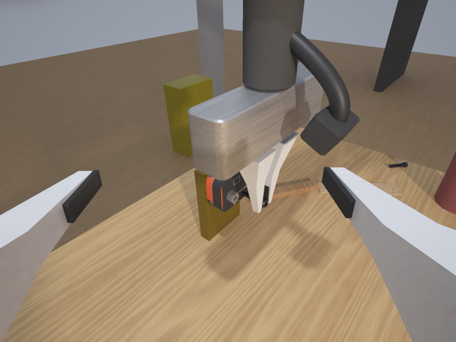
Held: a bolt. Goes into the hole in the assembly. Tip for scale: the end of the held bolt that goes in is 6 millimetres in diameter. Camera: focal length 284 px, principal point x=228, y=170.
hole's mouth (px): x=235, y=198
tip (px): x=243, y=192
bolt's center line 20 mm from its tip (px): x=256, y=199
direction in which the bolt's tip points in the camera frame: [-0.71, -0.34, 0.62]
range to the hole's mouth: 33.6 cm
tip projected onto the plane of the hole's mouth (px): x=238, y=190
